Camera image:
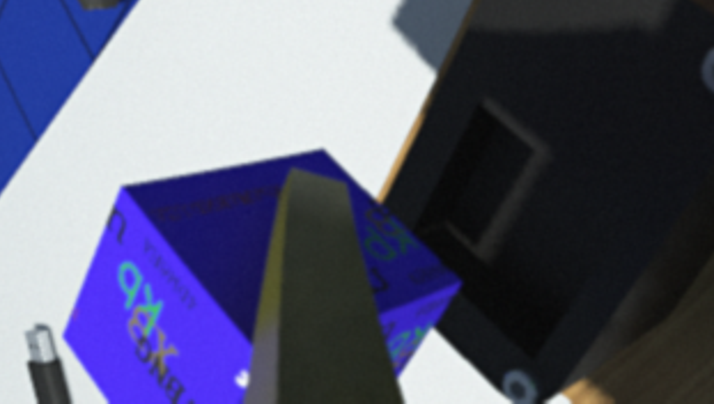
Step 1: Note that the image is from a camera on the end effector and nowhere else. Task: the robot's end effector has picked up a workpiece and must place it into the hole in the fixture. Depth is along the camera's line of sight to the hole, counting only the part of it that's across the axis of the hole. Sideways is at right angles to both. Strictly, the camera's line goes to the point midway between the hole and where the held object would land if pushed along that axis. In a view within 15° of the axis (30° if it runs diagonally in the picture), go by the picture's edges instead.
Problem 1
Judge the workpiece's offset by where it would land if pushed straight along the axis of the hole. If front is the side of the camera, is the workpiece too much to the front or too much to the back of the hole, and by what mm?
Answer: Too much to the back, 1.4 mm.
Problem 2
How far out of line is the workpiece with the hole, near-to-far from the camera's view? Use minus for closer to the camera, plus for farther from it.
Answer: +1.4 mm
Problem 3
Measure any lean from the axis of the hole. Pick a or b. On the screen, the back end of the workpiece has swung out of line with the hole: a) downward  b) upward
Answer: b
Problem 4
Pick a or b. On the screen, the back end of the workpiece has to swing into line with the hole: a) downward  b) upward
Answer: a
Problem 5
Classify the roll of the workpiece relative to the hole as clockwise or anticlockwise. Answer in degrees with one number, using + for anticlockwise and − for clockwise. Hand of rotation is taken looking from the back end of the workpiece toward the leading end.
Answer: 0
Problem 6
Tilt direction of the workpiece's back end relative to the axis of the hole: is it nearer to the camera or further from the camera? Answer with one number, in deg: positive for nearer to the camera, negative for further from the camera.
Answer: 3
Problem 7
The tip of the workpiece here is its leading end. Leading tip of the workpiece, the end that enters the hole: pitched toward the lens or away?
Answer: Away
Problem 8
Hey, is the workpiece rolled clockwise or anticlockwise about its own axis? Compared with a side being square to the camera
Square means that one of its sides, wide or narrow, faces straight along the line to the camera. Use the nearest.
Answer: anticlockwise
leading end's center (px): (348, 285)
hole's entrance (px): (506, 234)
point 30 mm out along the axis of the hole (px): (385, 287)
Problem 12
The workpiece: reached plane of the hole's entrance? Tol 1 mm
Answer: no
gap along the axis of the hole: 35.2 mm
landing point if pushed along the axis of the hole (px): (495, 224)
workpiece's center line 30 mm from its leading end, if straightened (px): (183, 346)
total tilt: 4°
